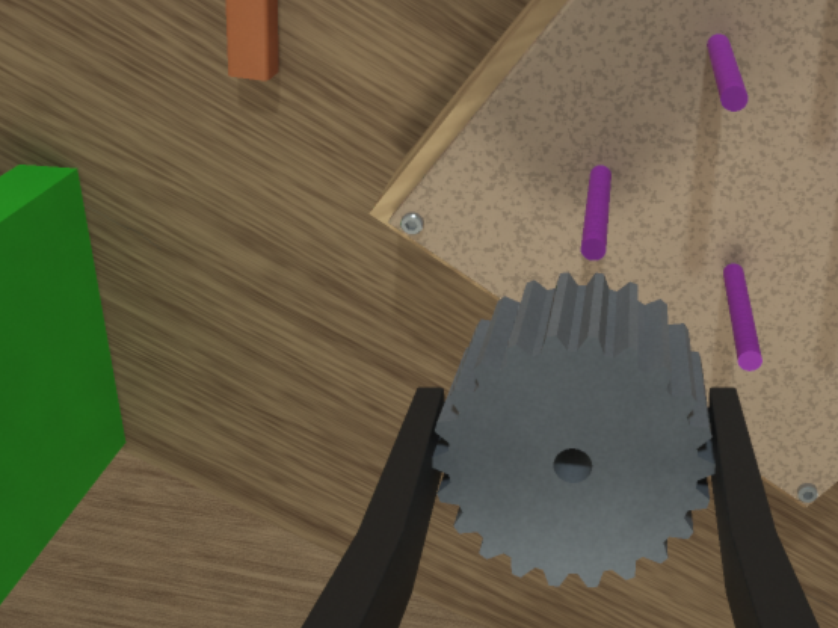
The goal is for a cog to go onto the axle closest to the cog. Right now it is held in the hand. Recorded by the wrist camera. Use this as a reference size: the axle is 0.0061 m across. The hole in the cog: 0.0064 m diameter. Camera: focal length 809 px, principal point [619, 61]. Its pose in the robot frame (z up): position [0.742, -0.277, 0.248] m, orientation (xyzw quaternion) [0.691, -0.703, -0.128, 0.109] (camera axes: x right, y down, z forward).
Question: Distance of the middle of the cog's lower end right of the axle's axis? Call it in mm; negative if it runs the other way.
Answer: 0.4
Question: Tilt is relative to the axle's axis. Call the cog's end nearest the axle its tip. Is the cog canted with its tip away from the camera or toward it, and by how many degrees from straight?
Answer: Tip away from the camera, 8°
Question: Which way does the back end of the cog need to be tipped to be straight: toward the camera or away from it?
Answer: The back end needs to be tipped away from the camera.
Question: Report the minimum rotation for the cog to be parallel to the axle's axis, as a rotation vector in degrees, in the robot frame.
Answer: [0, -8, 0]
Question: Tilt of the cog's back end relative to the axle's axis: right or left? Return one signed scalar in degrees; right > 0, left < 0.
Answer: -1
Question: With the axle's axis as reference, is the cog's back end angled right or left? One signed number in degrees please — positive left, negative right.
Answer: 1
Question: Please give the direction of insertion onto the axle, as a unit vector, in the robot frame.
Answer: [0.00, 0.00, -1.00]
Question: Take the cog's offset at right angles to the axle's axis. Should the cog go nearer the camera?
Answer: Yes
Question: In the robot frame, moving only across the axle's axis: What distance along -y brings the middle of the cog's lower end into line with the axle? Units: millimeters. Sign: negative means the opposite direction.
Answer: 0.1
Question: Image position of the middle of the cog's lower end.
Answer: [582, 385]
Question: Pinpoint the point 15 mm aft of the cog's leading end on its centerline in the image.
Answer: [576, 435]
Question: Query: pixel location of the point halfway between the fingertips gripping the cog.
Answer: [577, 416]
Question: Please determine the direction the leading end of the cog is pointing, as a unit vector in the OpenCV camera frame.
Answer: [0.02, -0.19, 0.98]
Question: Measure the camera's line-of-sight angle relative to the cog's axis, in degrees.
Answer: 33
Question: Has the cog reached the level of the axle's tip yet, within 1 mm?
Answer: no
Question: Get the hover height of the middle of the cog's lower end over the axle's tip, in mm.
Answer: 40.6
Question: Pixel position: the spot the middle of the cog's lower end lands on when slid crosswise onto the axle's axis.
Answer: [581, 367]
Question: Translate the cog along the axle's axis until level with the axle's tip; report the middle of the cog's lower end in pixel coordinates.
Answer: [593, 264]
